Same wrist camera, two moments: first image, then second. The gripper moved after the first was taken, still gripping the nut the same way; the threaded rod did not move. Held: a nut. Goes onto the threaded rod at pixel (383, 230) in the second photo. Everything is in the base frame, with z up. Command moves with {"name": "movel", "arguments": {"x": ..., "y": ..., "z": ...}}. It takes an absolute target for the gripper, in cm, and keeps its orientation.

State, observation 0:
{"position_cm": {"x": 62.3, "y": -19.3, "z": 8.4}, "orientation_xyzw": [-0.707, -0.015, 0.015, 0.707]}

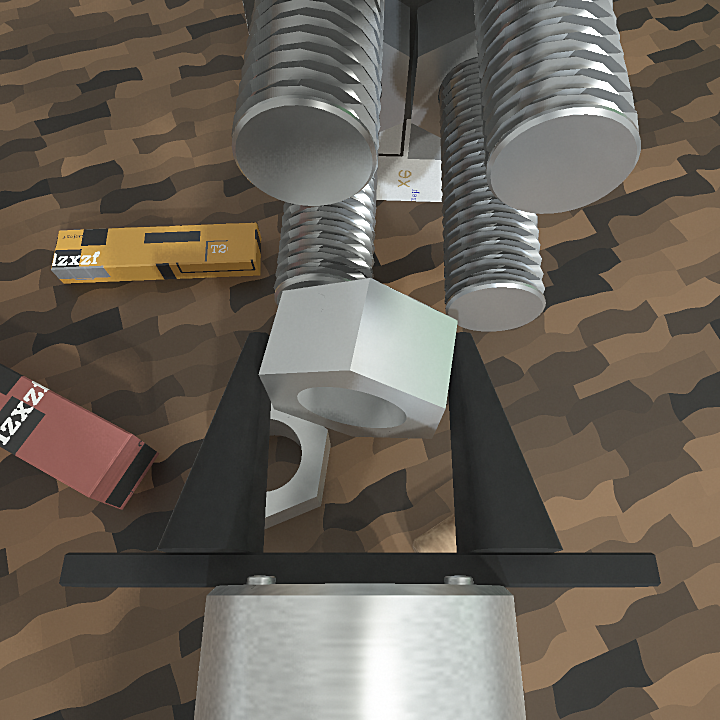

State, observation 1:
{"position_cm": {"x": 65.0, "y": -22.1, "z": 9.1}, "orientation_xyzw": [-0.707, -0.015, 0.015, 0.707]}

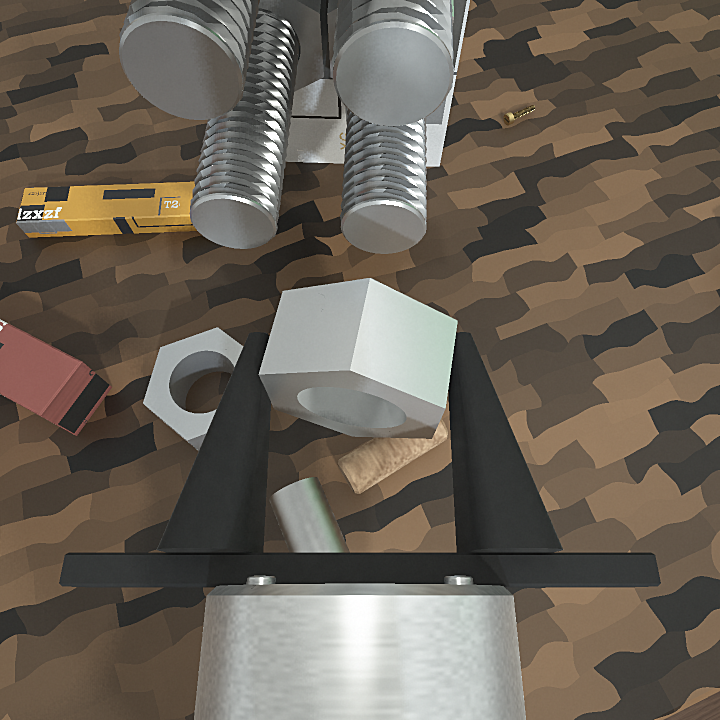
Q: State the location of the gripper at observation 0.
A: {"x": 62.3, "y": -19.3, "z": 8.4}
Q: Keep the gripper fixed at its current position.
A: {"name": "movel", "arguments": {"x": 65.0, "y": -22.1, "z": 9.1}}
